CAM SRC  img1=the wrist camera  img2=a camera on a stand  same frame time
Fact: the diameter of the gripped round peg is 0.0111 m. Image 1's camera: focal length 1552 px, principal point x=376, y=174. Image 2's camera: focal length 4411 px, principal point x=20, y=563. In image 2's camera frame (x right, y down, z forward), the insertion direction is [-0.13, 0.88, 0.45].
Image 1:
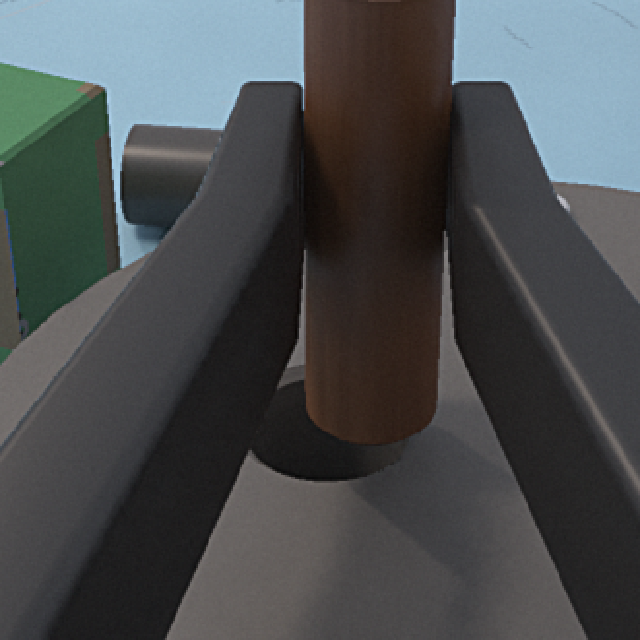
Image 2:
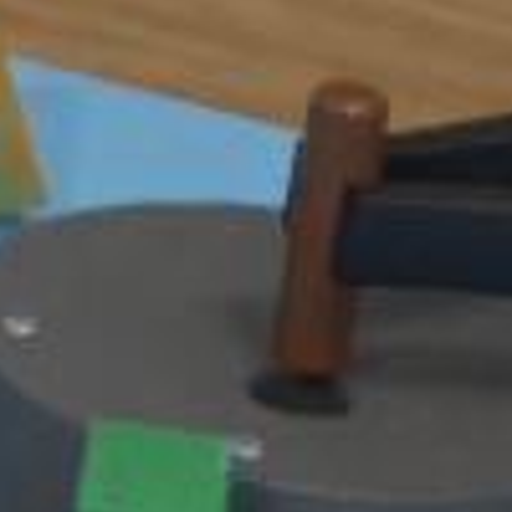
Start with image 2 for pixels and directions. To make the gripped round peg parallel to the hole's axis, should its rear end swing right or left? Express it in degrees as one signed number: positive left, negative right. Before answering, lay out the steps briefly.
Lower end at x=307, y=364
30 mm back along its center line: x=339, y=167
If it were straight, that would be at x=343, y=168
The difference has a component of 3.8 px left
At about 7.26 px/mm, that's 3.8 / 7.26 = 0.5 mm
Its rear end leans asin(0.5 / 30) = 1° that way, so its lower end points right
So: -1
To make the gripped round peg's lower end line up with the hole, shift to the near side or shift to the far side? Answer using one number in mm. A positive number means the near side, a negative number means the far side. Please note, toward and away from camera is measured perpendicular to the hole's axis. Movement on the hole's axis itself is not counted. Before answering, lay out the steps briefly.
Image 2: lower end at x=307, y=364, hole at x=300, y=392
Image 1: lower end at x=371, y=413, hole at x=328, y=418
Let g be the gap along the axis, d the offset away from image 2's camera, and s the offset to the right in image 2
s ≈ 0.3 mm
In image 2 it looks 4.1 mm out along the axis: 0.91 g + 0.41 d = 4.1
In image 1 it looks 3.7 mm across the axis (right is positive): 0.87 d - 0.5 s = 3.7
Solving: g = 2.5 mm, d = 4.4 mm
So: 4.4
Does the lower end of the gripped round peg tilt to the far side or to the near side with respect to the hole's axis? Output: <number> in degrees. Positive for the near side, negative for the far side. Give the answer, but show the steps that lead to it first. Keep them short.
If it were straight, the gripped round peg would be seen about 66° from end-on
It's seen about 66° from end-on
Its rear end leans 66 - 66 = 0°
So: 0
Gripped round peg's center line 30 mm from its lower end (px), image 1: x=377, y=96
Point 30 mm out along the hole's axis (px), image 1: x=325, y=113
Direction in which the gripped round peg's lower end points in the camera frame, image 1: [-0.02, 0.87, 0.49]
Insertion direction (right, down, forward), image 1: [-0.01, 0.87, 0.50]
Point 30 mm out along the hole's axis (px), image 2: x=336, y=196
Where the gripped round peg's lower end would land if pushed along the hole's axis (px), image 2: x=304, y=380
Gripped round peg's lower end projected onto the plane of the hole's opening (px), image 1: x=371, y=435
